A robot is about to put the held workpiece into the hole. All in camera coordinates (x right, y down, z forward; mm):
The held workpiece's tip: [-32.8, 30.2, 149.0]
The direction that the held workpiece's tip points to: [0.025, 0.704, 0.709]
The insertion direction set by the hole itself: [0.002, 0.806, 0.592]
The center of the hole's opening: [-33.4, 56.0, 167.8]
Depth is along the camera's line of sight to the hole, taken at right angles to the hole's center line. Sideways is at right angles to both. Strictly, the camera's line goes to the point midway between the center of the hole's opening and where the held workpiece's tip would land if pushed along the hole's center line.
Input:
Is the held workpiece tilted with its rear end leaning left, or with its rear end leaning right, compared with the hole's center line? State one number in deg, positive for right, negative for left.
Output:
-4.0

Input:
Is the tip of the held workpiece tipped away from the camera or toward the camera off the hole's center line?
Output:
away

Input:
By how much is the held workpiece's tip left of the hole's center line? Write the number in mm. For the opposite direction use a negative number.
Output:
-0.7
